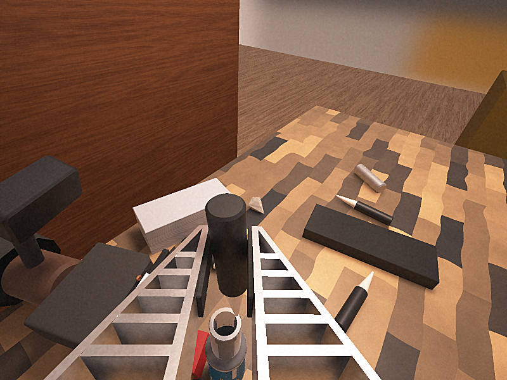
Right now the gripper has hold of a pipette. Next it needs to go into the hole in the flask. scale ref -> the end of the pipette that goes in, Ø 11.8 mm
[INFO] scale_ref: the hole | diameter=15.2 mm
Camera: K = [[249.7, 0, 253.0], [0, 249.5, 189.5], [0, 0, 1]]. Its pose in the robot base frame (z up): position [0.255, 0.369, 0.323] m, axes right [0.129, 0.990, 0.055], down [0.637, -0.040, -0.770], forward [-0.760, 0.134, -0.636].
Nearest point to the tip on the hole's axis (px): [224, 308]

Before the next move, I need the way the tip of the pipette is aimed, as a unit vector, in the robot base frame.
[0.01, 0.06, -1.00]

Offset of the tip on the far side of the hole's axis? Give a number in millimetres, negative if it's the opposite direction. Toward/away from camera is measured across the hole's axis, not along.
-3.7

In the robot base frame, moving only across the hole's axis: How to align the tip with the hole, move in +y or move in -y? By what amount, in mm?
6.7 mm -y
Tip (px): [236, 314]

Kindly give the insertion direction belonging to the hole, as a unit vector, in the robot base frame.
[0.00, 0.00, -1.00]
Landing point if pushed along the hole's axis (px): [236, 328]

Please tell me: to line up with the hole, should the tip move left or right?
Left

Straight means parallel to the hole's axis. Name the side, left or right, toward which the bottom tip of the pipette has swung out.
right
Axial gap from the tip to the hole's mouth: 20.2 mm
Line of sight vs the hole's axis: 22.4°
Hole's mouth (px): [225, 323]
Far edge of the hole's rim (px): [225, 311]

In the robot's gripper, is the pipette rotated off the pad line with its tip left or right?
Right
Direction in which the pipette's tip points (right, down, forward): [0.00, 0.77, 0.64]
